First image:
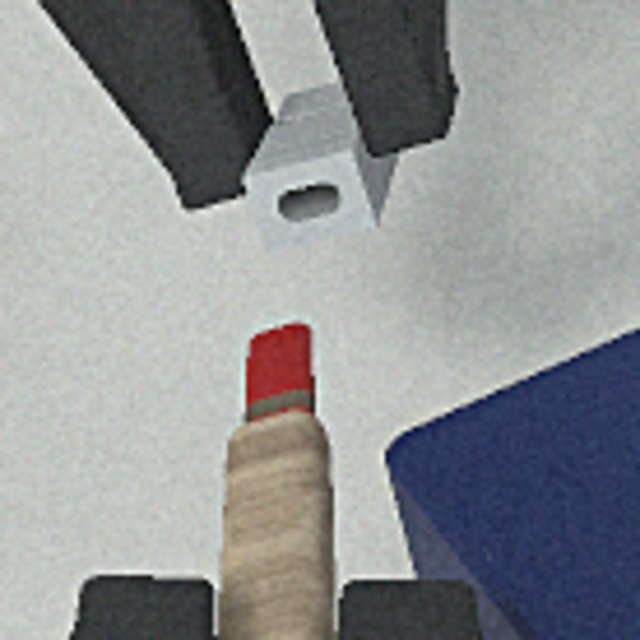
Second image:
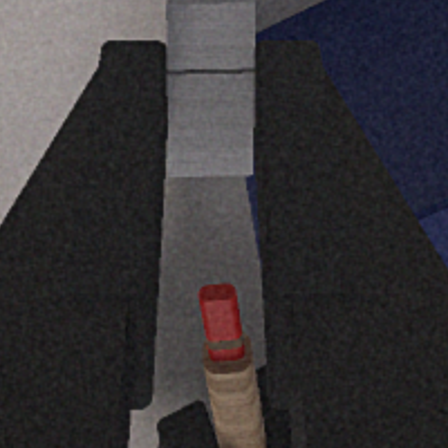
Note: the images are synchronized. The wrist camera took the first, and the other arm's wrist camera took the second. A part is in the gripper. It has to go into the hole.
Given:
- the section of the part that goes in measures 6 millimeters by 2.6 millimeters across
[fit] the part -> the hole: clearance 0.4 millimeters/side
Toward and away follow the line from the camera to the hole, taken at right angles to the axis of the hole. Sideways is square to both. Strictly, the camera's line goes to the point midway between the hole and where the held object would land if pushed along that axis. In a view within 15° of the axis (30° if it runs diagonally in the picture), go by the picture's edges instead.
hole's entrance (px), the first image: [309, 202]
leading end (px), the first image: [280, 339]
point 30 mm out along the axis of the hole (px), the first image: [257, 326]
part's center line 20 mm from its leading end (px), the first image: [278, 481]
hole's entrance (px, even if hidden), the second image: [210, 152]
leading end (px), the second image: [217, 292]
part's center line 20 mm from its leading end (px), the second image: [229, 366]
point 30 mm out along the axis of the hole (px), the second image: [210, 314]
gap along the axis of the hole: 28 mm
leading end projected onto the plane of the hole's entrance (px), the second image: [217, 140]
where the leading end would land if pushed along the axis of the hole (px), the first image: [326, 220]

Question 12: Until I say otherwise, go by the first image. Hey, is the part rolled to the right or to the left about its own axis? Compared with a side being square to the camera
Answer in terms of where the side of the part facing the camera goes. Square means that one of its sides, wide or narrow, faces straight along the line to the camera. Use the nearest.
left

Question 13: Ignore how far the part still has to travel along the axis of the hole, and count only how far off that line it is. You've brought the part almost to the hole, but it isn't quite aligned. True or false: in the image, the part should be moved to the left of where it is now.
True

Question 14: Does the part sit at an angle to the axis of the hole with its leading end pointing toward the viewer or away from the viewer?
toward

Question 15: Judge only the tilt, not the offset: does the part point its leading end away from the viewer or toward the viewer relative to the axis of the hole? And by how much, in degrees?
toward, 4°

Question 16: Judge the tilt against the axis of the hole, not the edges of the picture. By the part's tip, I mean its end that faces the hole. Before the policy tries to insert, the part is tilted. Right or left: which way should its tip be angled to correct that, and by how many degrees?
Right, 11 degrees

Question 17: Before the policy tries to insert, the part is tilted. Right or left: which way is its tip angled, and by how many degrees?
Left, 11 degrees

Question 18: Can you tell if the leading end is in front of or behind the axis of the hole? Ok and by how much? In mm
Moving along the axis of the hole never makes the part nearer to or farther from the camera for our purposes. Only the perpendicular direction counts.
behind, 1 mm

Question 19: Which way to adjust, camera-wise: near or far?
Near.
